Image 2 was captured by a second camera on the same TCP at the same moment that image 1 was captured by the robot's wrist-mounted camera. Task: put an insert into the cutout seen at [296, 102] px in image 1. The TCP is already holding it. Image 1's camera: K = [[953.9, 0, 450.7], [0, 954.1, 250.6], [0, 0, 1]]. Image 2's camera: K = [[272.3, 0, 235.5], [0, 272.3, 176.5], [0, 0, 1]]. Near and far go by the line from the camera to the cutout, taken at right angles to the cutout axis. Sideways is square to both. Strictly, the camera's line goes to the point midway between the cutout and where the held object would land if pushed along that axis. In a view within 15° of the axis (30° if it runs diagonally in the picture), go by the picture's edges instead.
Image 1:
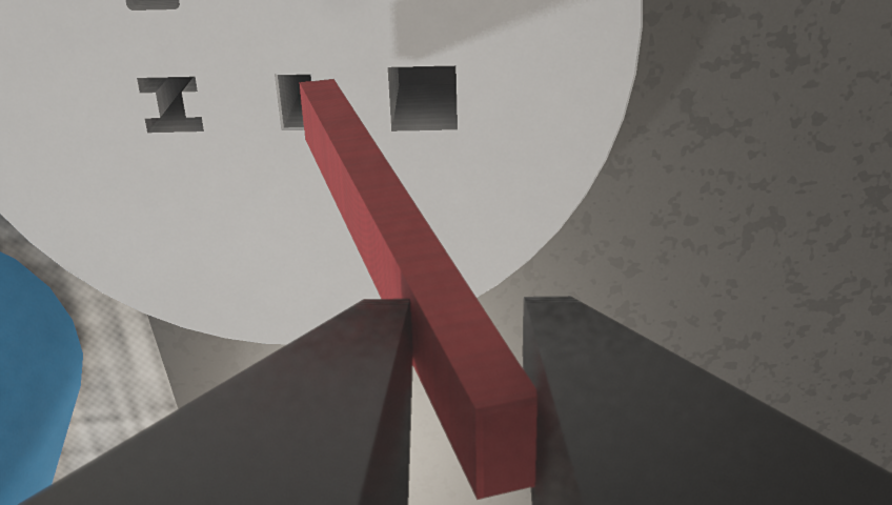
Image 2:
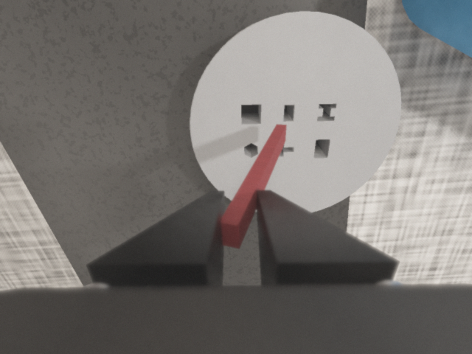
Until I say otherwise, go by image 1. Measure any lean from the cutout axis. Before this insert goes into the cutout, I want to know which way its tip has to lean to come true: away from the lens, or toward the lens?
Toward the lens

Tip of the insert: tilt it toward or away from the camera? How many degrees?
Toward, 8°

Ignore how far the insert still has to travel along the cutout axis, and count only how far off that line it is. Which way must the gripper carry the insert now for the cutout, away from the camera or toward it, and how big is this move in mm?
Away from the camera, 7 mm.

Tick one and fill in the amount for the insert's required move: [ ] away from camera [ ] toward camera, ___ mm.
Away from camera, 7 mm

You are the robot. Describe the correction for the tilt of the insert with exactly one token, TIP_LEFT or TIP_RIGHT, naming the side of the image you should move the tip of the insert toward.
TIP_RIGHT

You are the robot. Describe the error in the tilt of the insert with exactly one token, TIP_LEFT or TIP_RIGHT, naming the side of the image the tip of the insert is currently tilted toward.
TIP_LEFT

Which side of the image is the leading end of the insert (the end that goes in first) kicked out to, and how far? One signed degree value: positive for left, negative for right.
15°

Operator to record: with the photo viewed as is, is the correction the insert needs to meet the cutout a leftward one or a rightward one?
Leftward
